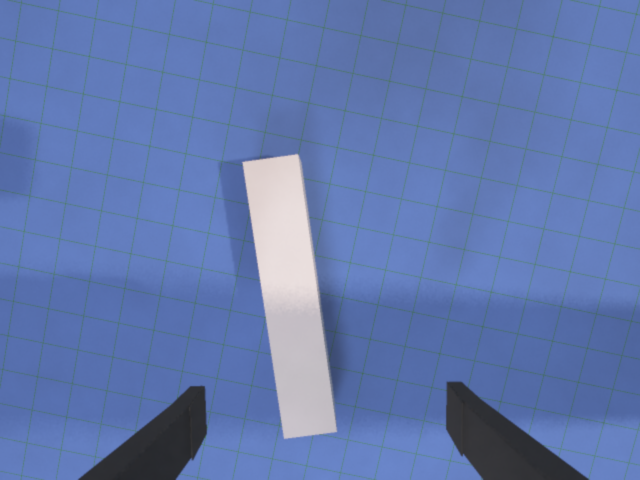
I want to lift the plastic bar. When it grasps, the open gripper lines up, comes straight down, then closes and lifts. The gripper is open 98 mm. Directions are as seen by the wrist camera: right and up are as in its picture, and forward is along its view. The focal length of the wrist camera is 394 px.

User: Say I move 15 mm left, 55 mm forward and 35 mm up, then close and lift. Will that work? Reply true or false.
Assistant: true

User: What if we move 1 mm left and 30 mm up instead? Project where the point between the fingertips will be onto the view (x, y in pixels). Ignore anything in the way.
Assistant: (323, 334)

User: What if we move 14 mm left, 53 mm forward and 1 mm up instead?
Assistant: (298, 365)

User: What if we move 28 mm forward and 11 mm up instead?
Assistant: (325, 359)

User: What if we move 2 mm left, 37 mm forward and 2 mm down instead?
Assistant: (321, 380)

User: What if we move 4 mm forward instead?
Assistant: (325, 403)

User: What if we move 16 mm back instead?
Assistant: (326, 425)

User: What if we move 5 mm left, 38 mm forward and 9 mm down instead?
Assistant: (315, 393)

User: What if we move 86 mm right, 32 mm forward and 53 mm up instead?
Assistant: (501, 271)
